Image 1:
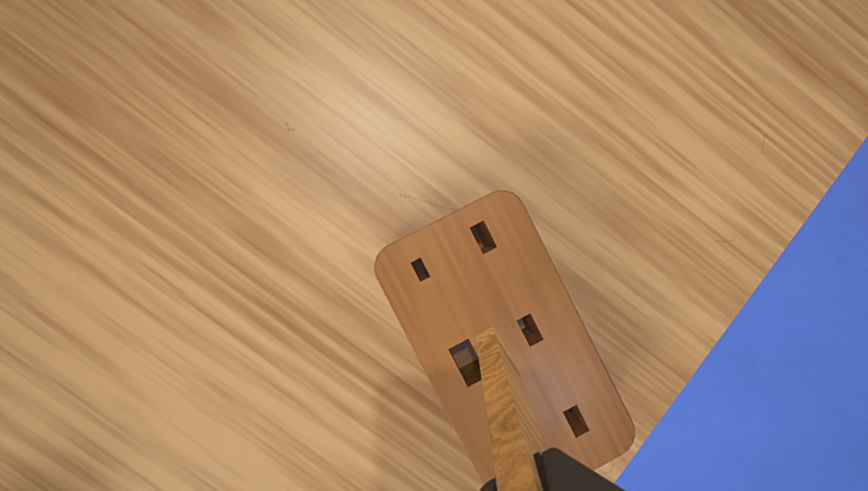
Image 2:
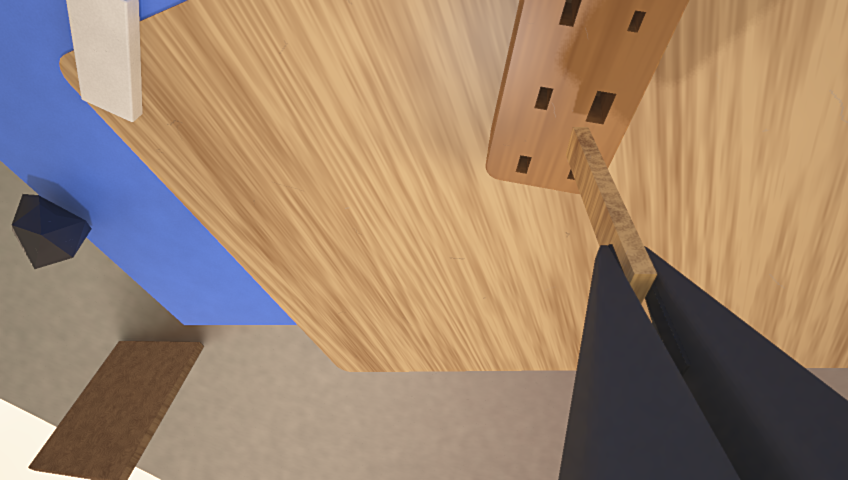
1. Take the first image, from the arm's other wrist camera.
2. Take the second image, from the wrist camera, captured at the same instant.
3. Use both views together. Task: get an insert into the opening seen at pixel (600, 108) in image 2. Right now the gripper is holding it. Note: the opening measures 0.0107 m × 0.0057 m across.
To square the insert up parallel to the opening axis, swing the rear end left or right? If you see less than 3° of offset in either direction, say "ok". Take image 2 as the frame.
left
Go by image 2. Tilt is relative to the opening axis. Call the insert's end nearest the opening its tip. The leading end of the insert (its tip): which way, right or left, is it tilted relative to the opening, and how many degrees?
Left, 10°
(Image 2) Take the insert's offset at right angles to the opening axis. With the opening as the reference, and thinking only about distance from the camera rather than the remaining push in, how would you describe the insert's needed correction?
Closer to the camera
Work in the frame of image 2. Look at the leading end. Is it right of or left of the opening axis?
left
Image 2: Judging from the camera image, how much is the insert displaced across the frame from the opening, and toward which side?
7.6 mm toward the left
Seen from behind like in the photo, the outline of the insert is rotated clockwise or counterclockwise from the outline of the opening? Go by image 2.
counterclockwise
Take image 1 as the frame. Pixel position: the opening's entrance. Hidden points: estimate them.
(468, 362)
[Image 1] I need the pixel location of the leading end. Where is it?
(495, 349)
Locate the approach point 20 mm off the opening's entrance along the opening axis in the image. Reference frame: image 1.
(481, 388)
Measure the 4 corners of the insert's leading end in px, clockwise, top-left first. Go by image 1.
(475, 336), (493, 326), (515, 362), (498, 372)
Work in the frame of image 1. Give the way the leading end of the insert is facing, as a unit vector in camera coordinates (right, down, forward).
[0.04, -0.14, 0.99]
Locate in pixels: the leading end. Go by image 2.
(576, 141)
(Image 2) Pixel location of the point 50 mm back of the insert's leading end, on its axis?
(628, 266)
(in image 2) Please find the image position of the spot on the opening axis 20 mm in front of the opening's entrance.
(605, 146)
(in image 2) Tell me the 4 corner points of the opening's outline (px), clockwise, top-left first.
(597, 90), (616, 93), (603, 124), (585, 121)
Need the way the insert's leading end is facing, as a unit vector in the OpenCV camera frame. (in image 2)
[0.02, -0.69, 0.72]
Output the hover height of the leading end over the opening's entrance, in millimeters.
14.0 mm
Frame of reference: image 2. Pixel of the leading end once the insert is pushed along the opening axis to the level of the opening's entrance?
(574, 115)
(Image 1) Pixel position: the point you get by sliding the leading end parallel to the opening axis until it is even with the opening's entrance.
(484, 336)
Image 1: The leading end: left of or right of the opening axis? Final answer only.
right
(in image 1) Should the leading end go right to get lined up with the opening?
no
